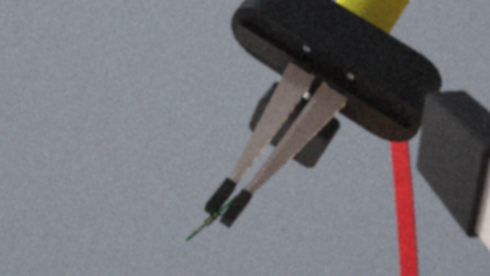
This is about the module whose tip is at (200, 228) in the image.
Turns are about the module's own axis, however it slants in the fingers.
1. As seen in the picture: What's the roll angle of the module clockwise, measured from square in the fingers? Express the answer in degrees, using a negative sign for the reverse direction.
13
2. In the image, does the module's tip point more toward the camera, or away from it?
Toward
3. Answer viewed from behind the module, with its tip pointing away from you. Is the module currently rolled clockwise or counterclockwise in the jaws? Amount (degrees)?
13° counterclockwise
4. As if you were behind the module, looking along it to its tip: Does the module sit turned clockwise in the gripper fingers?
No
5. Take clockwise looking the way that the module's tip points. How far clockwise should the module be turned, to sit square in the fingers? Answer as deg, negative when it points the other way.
13
